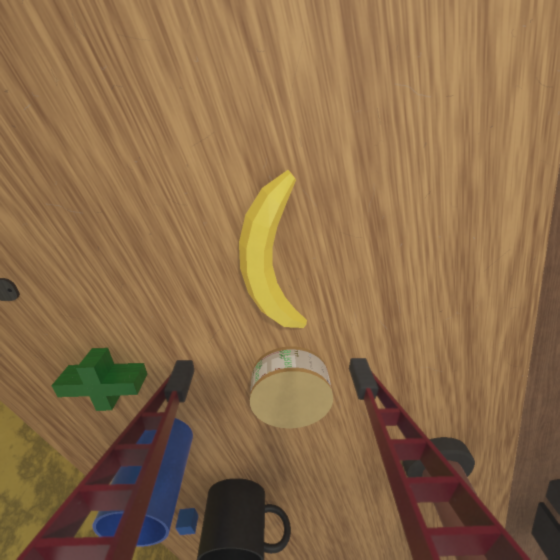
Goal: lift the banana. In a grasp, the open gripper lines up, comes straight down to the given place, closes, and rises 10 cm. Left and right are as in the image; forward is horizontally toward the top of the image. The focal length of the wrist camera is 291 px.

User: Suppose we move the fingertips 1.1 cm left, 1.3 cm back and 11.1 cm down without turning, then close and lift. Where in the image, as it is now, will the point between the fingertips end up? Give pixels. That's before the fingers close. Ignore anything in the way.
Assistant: [258, 276]

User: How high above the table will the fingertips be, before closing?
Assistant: 2.8 cm

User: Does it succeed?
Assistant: No.
